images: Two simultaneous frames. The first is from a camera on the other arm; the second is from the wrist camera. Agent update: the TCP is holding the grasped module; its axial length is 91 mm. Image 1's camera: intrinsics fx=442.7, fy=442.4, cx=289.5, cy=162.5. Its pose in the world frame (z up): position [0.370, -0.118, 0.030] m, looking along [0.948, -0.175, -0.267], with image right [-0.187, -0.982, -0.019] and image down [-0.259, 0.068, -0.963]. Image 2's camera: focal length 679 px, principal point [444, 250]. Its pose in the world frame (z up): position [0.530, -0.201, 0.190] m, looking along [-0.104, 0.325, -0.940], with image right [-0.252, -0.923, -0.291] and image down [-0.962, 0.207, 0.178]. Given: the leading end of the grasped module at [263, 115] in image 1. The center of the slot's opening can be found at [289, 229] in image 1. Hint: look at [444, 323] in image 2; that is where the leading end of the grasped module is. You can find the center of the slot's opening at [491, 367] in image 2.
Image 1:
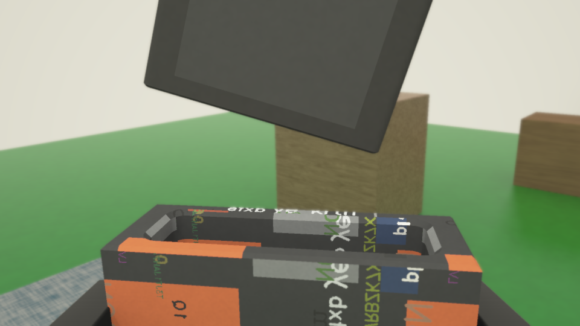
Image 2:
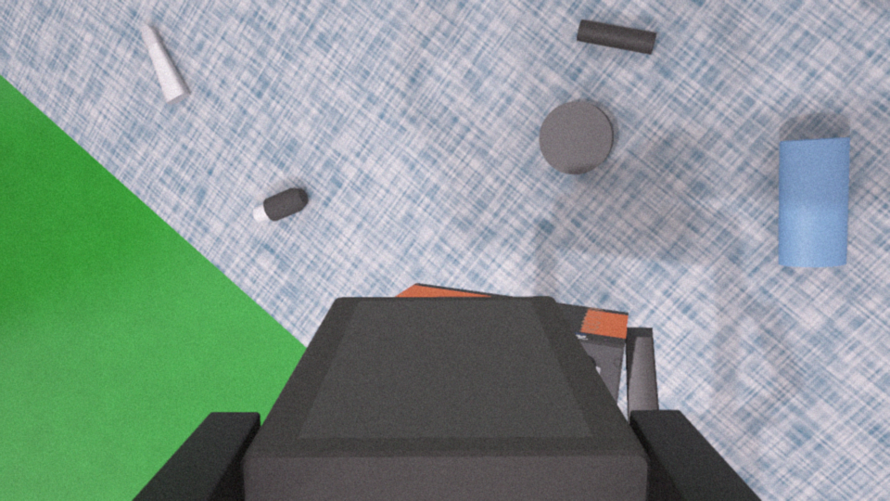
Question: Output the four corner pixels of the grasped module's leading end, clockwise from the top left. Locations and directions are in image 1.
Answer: [143, 86], [163, 80], [370, 141], [376, 154]
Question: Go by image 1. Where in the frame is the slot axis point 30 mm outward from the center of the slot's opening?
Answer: [288, 104]
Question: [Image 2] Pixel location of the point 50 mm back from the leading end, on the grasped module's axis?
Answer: [445, 393]
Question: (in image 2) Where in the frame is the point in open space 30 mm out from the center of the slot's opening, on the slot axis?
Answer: [467, 402]
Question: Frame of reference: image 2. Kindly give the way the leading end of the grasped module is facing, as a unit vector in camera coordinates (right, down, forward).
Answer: [0.00, -0.20, 0.98]
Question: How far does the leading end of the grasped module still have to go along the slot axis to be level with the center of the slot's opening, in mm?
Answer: 24.4 mm
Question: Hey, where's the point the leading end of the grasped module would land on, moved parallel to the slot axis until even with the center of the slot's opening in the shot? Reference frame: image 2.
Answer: [466, 303]
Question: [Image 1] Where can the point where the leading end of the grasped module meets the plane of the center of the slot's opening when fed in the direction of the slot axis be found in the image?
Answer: [266, 199]
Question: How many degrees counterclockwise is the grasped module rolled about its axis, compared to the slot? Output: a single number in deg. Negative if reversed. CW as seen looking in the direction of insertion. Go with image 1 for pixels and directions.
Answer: 4
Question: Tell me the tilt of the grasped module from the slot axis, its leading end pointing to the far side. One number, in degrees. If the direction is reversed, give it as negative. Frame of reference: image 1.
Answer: 4
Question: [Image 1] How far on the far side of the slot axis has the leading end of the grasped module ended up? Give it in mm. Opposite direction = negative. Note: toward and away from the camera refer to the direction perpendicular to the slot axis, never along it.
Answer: 21.7
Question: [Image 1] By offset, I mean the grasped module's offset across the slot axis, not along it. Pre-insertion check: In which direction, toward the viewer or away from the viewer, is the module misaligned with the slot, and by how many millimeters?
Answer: Away from the viewer, 21.7 mm
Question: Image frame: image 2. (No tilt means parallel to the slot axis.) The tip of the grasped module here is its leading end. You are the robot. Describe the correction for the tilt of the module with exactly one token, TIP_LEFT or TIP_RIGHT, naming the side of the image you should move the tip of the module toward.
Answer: TIP_RIGHT
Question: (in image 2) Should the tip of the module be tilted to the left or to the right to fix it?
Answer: The tip should be tilted to the right.
